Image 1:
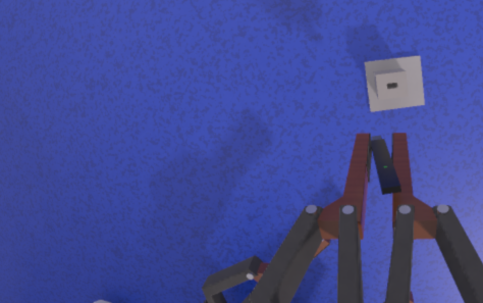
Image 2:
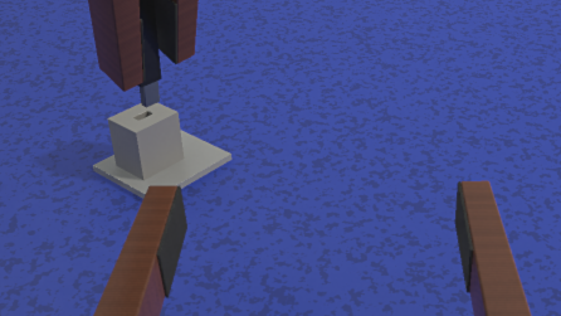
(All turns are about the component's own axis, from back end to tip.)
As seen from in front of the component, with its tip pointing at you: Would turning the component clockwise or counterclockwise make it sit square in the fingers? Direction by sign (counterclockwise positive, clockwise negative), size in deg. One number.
4.6
